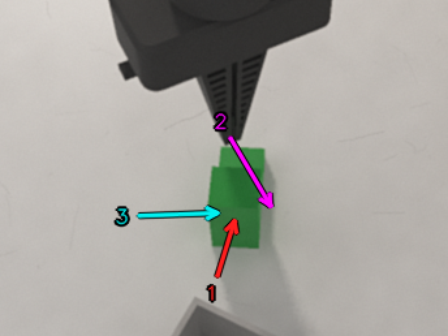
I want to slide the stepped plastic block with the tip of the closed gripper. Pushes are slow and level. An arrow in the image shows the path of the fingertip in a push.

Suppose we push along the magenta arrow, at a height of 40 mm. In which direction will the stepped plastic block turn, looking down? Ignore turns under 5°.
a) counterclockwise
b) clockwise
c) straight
b
